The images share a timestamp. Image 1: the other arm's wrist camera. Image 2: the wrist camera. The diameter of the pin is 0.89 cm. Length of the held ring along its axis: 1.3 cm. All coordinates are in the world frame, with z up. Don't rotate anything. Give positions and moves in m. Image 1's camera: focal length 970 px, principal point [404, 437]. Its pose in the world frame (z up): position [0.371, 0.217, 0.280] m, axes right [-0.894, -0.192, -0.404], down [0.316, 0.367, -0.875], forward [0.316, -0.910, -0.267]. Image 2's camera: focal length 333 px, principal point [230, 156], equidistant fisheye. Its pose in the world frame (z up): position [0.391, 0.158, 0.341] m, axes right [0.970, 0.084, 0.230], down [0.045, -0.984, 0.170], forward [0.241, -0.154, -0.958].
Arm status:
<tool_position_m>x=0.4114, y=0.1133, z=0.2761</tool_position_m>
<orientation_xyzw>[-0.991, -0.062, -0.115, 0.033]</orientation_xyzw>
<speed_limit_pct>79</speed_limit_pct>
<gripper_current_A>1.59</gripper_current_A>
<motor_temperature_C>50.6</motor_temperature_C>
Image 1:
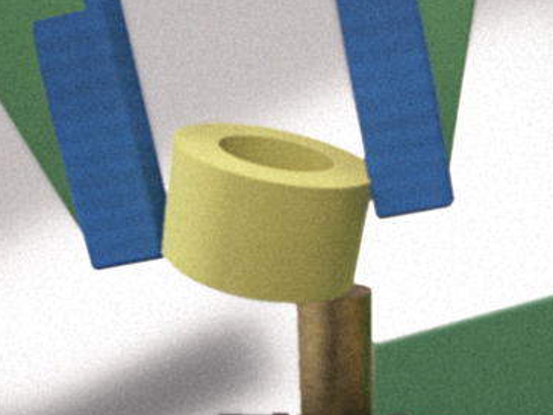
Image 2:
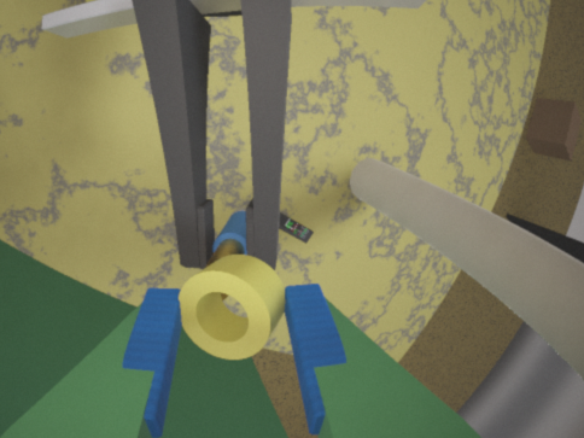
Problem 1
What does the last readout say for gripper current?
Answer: 1.59 A
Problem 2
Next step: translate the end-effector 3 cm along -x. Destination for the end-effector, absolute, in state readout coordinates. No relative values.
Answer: x=0.3814, y=0.1133, z=0.2761
